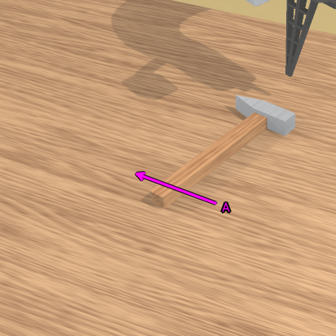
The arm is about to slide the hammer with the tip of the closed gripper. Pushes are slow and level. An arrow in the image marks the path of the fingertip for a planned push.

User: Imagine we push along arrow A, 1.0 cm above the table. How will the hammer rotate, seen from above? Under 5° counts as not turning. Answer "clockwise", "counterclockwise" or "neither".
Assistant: clockwise
